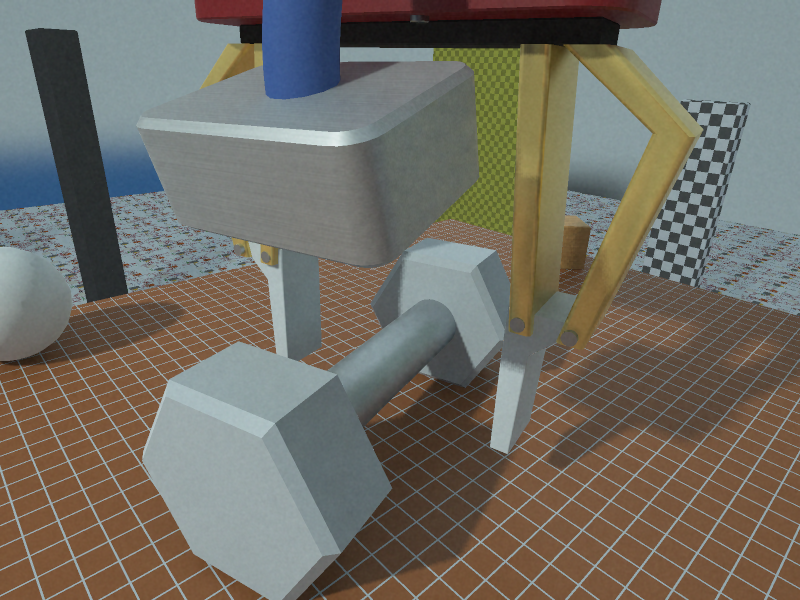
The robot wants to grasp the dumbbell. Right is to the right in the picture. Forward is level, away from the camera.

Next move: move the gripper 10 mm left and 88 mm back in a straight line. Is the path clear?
No
